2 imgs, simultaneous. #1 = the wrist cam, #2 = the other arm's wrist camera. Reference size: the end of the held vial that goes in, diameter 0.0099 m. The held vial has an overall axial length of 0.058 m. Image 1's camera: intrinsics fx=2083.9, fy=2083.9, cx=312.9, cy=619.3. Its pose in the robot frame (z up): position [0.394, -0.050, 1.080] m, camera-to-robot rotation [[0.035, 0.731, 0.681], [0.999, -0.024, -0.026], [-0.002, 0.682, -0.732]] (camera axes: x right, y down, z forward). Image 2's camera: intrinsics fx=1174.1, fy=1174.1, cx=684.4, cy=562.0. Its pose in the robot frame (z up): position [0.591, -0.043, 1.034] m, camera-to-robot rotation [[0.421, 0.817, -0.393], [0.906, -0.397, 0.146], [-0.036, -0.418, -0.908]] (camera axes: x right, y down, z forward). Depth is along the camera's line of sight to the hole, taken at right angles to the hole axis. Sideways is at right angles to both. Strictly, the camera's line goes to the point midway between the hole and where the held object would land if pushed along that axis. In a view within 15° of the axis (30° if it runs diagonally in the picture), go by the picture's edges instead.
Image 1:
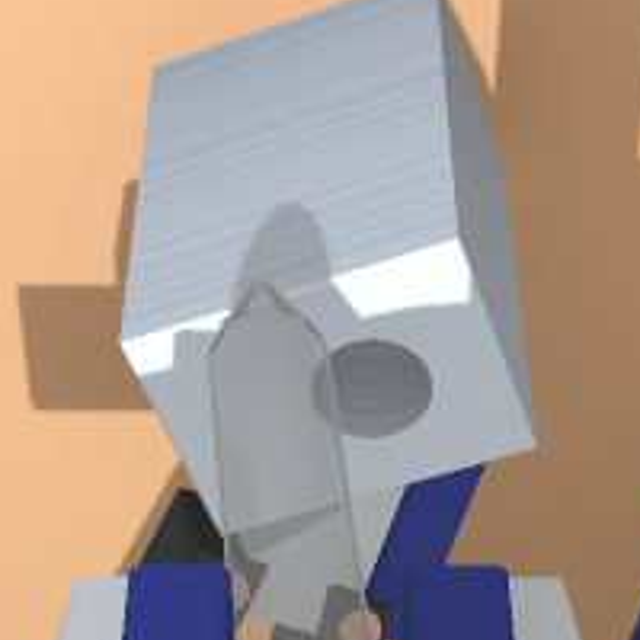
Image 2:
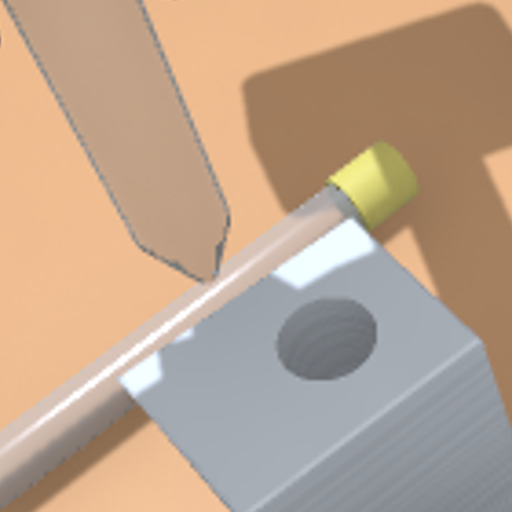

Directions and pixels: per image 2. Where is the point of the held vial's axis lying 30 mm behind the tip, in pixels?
(102,58)
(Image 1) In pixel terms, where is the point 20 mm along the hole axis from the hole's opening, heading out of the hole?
(376,536)
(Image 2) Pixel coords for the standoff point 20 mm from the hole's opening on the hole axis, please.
(258,209)
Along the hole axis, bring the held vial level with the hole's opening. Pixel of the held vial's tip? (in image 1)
(260,277)
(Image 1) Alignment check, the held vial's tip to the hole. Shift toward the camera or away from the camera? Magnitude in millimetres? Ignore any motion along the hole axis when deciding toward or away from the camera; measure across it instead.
away, 11.8 mm
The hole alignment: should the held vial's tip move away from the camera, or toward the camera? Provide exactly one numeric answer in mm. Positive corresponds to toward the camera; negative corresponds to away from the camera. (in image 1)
-11.8
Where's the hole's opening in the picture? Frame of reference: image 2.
(327,338)
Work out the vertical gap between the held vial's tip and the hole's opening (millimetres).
2.2 mm
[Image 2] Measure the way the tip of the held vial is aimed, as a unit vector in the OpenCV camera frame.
[-0.08, 0.39, 0.92]
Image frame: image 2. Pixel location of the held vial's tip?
(206,274)
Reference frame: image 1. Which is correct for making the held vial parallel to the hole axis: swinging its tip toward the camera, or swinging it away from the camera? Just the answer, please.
away
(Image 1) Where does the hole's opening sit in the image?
(371,389)
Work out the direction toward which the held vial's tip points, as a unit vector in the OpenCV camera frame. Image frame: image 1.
[-0.09, -0.73, 0.68]
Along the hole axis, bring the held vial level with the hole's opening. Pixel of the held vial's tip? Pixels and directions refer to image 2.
(214,287)
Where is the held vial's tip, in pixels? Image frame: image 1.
(260,291)
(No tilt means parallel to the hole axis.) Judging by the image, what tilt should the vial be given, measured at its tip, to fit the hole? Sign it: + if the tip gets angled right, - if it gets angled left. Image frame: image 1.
5°
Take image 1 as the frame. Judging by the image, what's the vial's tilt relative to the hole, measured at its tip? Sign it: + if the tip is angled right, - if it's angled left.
-5°
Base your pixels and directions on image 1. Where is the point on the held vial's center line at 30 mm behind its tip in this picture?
(290,543)
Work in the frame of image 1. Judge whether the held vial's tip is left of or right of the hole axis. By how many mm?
left, 9.6 mm
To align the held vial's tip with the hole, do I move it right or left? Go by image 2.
right
